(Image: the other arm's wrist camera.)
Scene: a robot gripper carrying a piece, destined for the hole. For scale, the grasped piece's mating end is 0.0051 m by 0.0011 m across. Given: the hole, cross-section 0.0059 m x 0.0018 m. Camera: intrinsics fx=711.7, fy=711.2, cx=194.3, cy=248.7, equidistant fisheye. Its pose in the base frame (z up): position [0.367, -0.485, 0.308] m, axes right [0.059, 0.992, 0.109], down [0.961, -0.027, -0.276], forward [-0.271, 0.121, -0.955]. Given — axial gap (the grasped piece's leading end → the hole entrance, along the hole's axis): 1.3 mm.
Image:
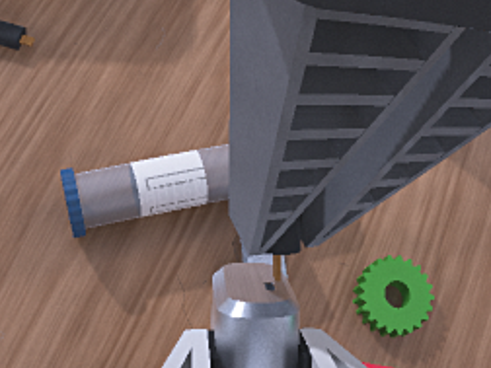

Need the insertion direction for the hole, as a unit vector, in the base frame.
[0.86, 0.00, -0.50]

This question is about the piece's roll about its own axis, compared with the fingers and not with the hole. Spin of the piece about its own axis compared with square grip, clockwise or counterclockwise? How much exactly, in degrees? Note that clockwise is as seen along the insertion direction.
Can't tell exactly from this view: somewhere between 44 degrees clockwise and 6 degrees clockwise. A closer look or another angle would help.

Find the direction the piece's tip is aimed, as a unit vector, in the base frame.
[0.87, 0.00, -0.49]

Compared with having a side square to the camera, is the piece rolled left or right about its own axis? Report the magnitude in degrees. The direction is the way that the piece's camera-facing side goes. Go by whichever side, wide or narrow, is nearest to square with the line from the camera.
Unclear from this view: somewhere between 5 degrees left and 33 degrees right. A closer look or another angle would help.

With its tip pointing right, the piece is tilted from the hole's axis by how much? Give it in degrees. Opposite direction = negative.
0

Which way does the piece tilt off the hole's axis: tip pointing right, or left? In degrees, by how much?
0 degrees

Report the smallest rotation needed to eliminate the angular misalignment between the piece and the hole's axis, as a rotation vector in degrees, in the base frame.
[0, 1, 0]

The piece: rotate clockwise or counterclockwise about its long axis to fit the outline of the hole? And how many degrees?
Hard to tell from this view: somewhere between 18 degrees clockwise and 20 degrees counterclockwise. A closer look or another angle would help.

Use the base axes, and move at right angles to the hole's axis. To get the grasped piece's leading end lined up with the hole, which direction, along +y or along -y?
-y
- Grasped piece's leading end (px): (276, 278)
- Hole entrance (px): (270, 286)
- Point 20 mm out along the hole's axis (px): (273, 193)
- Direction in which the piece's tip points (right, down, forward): [0.00, 0.97, 0.23]
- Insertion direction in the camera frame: [0.00, 0.97, 0.25]
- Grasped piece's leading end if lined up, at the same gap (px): (270, 280)
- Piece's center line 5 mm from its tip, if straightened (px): (277, 256)
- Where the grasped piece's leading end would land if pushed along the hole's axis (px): (276, 284)
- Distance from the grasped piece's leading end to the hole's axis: 2 mm
